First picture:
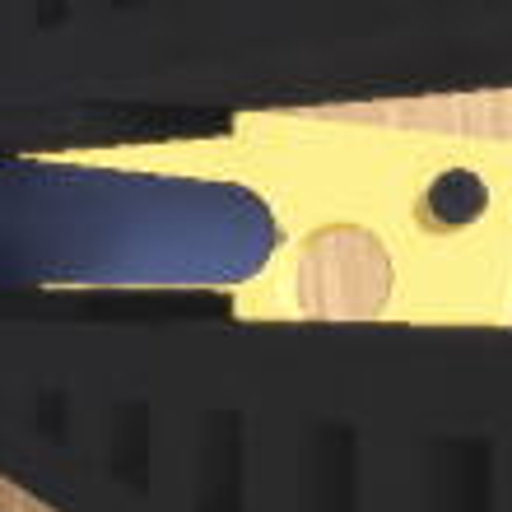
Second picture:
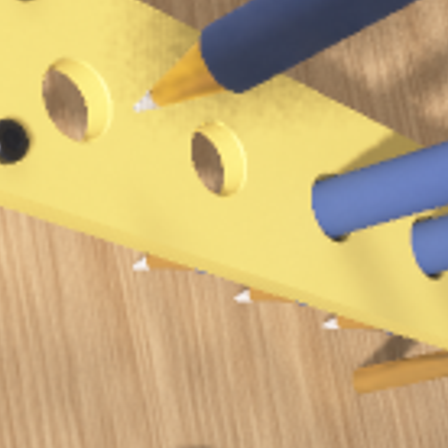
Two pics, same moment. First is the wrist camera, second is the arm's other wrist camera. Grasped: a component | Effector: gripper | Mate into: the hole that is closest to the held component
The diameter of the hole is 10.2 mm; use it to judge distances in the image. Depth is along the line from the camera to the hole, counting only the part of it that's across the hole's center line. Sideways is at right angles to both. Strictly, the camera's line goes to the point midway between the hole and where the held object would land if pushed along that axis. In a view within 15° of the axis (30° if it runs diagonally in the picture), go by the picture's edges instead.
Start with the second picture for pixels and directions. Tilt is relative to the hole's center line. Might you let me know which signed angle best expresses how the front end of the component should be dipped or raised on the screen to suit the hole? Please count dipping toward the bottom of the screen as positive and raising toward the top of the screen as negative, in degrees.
-6°
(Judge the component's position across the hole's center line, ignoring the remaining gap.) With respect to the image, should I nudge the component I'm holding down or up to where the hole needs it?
up
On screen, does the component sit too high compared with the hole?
No
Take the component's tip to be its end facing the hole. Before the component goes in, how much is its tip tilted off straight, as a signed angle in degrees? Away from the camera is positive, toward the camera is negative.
-3°
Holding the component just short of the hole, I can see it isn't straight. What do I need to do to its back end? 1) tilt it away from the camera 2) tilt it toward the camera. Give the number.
2
